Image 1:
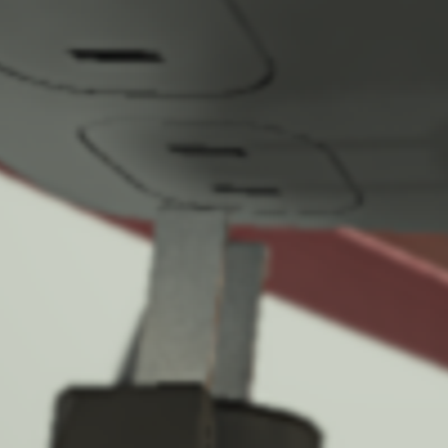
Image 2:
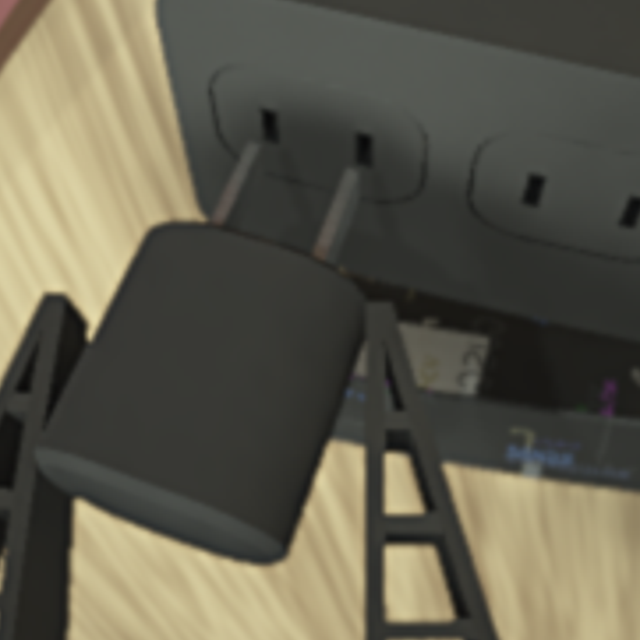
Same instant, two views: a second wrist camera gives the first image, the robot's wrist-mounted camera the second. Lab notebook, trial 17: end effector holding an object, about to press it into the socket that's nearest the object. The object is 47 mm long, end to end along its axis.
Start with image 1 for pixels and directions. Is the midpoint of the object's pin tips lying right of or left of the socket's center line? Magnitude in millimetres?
0 mm

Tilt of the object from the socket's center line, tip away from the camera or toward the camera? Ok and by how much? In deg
0 degrees

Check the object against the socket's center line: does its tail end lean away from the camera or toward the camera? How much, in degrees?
0 degrees
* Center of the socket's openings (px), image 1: (226, 171)
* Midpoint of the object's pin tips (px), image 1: (216, 225)
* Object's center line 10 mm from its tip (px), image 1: (203, 333)
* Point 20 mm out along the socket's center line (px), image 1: (200, 386)
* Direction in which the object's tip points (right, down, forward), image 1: [0.08, -0.94, 0.34]
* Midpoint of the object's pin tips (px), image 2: (305, 168)
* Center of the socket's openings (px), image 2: (316, 138)
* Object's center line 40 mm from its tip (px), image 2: (180, 459)
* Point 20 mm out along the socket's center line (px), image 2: (262, 267)
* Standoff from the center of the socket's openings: 5 mm
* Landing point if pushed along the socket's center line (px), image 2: (318, 137)
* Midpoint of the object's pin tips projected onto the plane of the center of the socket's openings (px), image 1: (223, 170)

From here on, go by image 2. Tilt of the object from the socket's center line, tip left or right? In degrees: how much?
0 degrees

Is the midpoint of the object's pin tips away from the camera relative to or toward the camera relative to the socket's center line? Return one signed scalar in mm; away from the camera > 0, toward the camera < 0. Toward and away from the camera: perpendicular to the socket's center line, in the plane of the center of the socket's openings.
0
